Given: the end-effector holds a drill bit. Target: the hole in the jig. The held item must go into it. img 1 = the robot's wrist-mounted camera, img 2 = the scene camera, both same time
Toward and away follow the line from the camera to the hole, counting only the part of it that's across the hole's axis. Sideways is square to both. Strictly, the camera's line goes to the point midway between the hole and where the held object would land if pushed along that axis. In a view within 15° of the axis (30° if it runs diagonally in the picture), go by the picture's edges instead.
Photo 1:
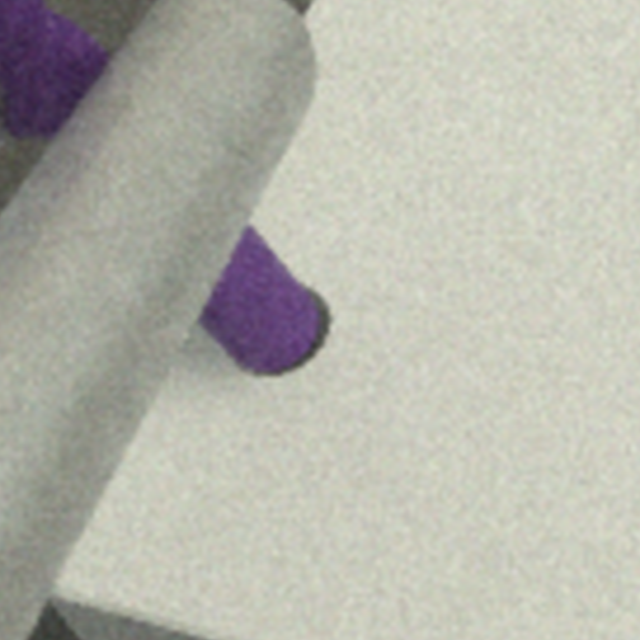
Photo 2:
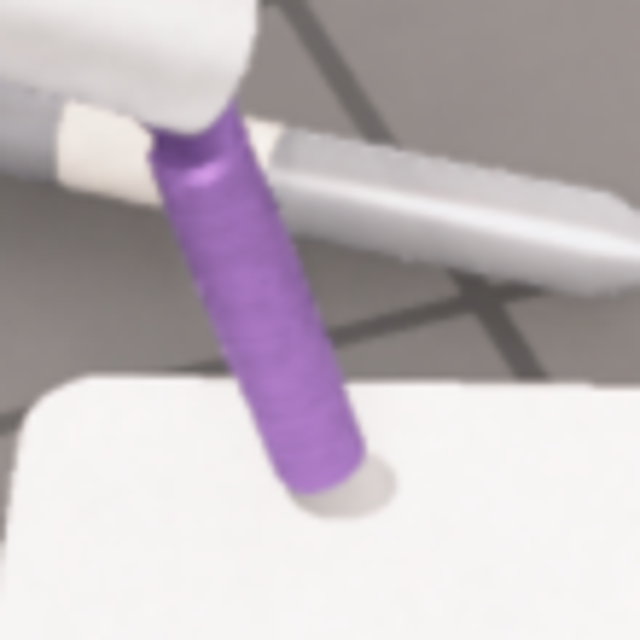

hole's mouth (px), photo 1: [277, 329]
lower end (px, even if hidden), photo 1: [272, 327]
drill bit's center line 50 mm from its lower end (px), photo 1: [61, 97]
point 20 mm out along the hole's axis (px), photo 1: [200, 186]
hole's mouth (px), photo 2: [341, 483]
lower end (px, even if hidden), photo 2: [321, 461]
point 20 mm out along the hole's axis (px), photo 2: [336, 264]
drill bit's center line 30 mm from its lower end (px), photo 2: [206, 168]
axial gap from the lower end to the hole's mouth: 0.3 cm
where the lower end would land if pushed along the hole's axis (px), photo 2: [322, 494]
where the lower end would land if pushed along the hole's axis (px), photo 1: [283, 348]

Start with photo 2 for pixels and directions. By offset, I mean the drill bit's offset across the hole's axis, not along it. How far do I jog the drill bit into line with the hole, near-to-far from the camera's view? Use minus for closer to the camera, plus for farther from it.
+1 mm

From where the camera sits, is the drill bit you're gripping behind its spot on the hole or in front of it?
In front

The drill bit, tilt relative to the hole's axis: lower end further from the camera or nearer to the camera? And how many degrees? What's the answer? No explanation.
further, 6.8°

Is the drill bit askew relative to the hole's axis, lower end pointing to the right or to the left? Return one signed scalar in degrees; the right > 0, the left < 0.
+13.6

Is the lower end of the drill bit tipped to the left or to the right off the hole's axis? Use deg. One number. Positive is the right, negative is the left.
+13.6

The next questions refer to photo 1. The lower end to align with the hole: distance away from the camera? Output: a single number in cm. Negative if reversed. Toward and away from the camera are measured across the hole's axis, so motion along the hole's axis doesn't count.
+0.2

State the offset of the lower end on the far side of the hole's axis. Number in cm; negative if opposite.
-0.2
